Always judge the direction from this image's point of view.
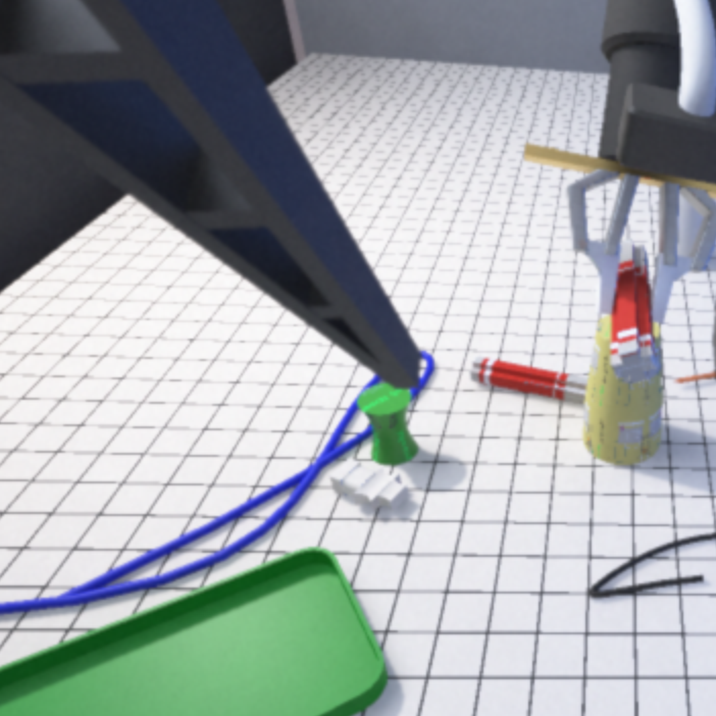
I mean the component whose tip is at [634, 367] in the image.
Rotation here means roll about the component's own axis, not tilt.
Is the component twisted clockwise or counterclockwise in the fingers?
Counterclockwise
